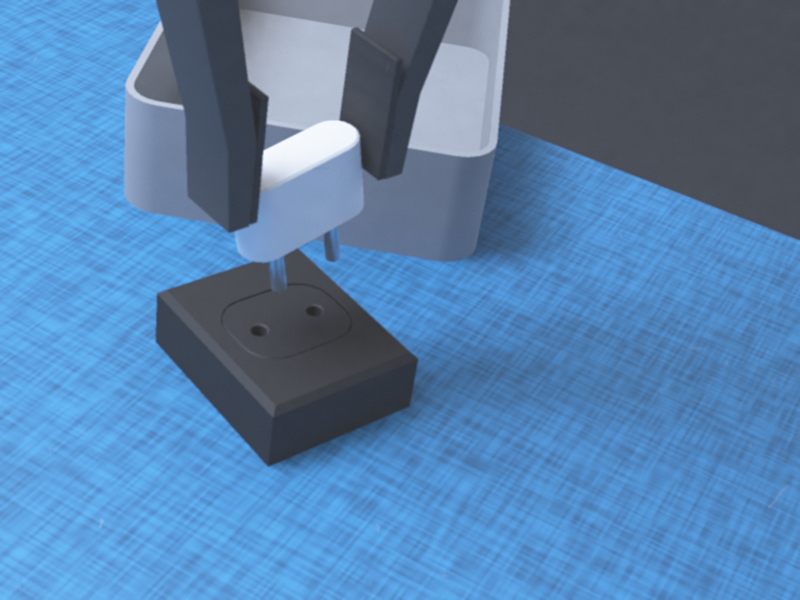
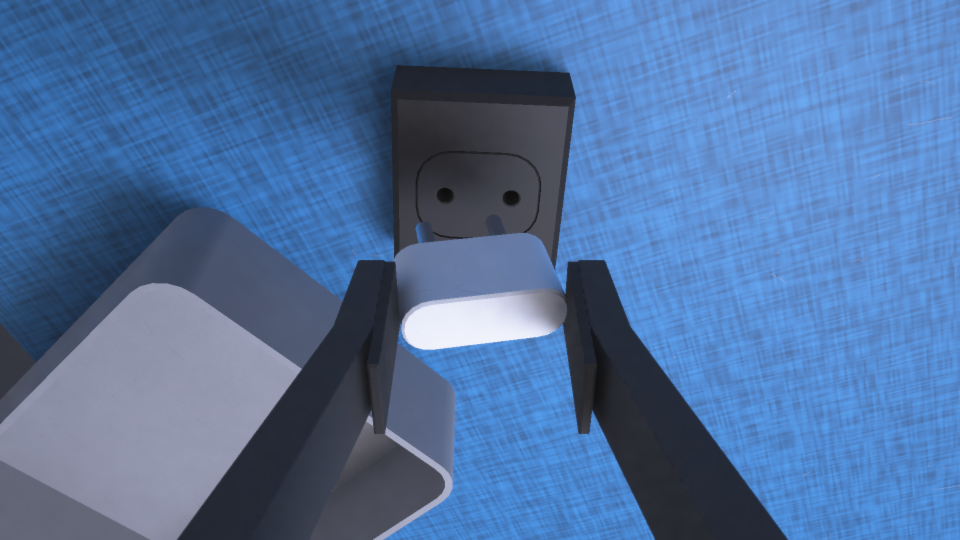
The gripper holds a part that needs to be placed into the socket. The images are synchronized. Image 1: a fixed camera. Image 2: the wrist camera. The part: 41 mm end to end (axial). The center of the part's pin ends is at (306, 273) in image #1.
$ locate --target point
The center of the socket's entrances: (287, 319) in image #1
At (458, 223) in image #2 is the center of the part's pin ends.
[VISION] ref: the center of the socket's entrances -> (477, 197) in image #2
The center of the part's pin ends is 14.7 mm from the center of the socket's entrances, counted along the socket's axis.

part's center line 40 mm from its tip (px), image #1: (294, 158)
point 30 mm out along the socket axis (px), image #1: (296, 234)
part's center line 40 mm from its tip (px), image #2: (486, 317)
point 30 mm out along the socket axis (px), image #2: (477, 255)
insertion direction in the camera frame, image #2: [0.00, -0.57, 0.82]
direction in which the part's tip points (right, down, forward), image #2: [-0.18, -0.59, 0.79]
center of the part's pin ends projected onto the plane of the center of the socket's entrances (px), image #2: (459, 197)
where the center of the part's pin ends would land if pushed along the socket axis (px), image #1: (301, 314)
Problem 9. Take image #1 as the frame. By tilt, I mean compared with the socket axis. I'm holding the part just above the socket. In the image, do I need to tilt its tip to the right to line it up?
No
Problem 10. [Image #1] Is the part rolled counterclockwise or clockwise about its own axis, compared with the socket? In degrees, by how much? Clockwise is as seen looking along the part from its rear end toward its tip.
counterclockwise, 2.6 deg
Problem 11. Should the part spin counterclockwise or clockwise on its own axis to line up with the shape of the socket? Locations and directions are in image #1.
clockwise
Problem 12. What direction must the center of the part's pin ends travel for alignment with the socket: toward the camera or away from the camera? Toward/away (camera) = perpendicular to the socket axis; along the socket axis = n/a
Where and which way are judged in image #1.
toward
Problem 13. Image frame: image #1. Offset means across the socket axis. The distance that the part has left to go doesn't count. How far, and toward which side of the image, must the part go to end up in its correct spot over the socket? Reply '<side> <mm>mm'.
left 4mm
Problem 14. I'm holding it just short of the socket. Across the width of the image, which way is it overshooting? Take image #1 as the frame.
To the right.
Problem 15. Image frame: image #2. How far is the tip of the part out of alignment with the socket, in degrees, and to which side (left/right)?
10.6 degrees, left
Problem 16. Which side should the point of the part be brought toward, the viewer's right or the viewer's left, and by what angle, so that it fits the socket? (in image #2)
The viewer's right, 10.6°
